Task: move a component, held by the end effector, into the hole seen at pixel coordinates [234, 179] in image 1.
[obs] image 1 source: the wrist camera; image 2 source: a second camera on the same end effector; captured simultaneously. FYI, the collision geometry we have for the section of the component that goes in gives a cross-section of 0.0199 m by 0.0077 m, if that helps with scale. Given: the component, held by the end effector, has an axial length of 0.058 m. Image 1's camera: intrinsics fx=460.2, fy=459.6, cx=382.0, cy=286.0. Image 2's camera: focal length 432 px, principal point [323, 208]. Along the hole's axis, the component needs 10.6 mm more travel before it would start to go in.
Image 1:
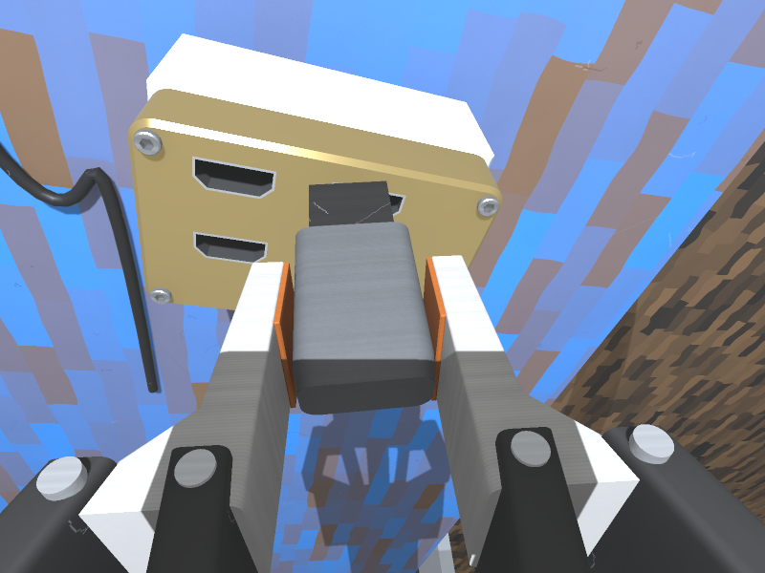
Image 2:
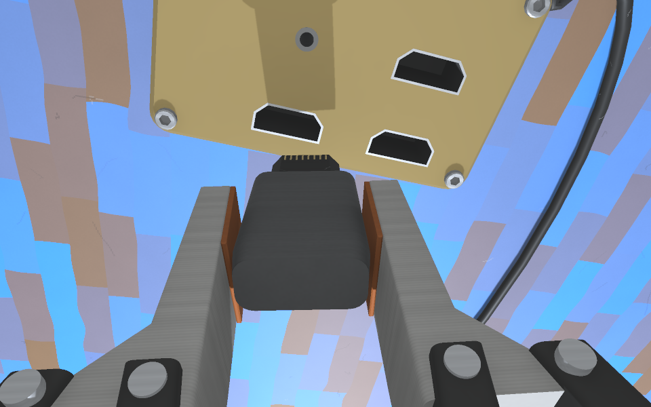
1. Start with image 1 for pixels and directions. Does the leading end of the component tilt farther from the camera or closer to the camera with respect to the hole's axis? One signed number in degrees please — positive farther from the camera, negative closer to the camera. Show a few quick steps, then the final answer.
Leading end at [348, 194]
50 mm back along its center line: [363, 358]
If it were straight, that would be at [356, 341]
The difference has a component of 17.4 px farther from the camera
At about 3.46 px/mm, that's 17.4 / 3.46 = 5.0 mm
Its back end leans asin(5.0 / 50) = 6° that way, so its leading end points closer to the camera
=> -6
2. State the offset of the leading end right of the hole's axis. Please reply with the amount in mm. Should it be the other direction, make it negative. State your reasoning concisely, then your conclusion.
Leading end at [348, 194], hole at [234, 179]
Gap along the axis ≈ 10.6 mm
Pushed straight in, it lands at [347, 173]
Its miss has a component of 111.7 px right
Scale that way ≈ 3.7 px/mm
Offset = 111.7 / 3.7 = 30.2 mm
=> 30.2
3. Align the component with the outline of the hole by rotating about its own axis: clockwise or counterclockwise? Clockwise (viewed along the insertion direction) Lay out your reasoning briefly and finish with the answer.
Across its leading end, its midline runs from [310, 196] to [386, 192]
Matched to the hole, that would run from [310, 188] to [384, 199]
So it's rolled about 14° counterclockwise
=> clockwise
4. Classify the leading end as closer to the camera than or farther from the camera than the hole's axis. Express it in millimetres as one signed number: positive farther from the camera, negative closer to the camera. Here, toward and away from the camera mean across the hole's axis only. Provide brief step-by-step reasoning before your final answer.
Image 1: leading end at [348, 194], hole at [234, 179]
Image 2: leading end at [306, 166], hole at [401, 147]
Let g be the gap along the axis, d the offset away from image 1's camera, and s the offset to the right in image 1
s ≈ 30.2 mm
In image 1 it looks -5.8 mm out along the axis: 0.54 g + 0.82 d - 0.17 s = -5.8
In image 2 it looks -6.9 mm out along the axis: 0.47 g - 0.68 d - 0.56 s = -6.9
Solving: g = 10.3 mm, d = -7.6 mm
=> -7.6
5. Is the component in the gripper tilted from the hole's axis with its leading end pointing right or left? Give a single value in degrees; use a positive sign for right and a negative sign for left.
-3
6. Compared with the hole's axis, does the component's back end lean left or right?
right
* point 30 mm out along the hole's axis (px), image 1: [214, 247]
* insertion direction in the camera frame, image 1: [-0.08, -0.69, 0.72]
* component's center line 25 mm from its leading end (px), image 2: [304, 203]
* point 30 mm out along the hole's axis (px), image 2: [423, 196]
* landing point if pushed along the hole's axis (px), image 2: [305, 151]
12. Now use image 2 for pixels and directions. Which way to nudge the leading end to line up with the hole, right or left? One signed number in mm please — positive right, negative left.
30.4
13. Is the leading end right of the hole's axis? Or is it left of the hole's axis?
left
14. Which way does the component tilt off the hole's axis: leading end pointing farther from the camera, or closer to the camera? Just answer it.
farther
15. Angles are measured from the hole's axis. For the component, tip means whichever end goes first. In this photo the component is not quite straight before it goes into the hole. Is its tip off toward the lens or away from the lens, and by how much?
Away from the lens, 6°
